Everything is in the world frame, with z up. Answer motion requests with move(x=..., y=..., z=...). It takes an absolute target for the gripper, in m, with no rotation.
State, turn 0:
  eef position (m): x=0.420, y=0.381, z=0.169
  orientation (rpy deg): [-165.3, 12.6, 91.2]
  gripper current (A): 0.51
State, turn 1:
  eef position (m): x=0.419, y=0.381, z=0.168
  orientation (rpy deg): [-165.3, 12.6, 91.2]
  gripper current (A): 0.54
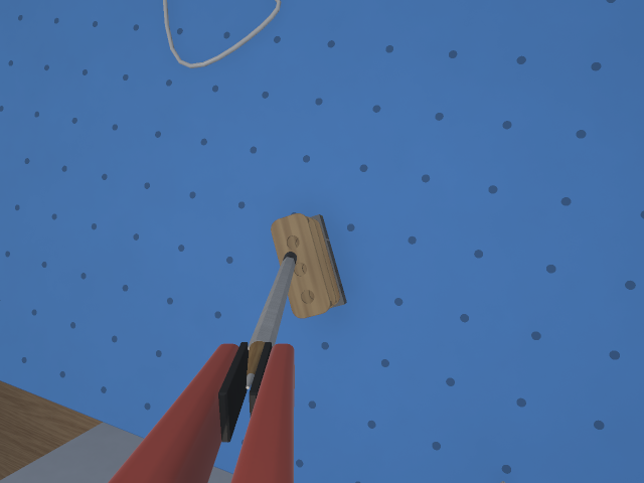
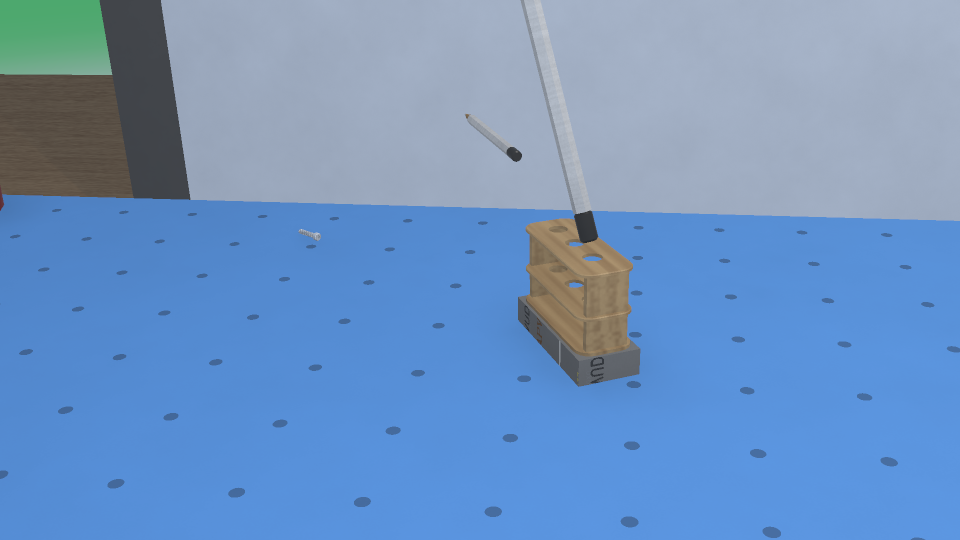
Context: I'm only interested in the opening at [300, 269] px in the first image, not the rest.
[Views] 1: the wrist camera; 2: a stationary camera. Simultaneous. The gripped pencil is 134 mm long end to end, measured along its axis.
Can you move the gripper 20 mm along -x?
move(x=0.399, y=0.381, z=0.168)
